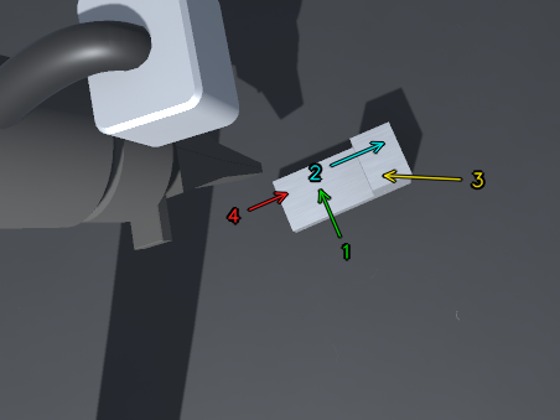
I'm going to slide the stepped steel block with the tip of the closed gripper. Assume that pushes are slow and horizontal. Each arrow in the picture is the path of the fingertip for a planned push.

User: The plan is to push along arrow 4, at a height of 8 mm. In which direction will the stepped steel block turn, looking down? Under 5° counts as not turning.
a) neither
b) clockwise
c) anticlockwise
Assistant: a
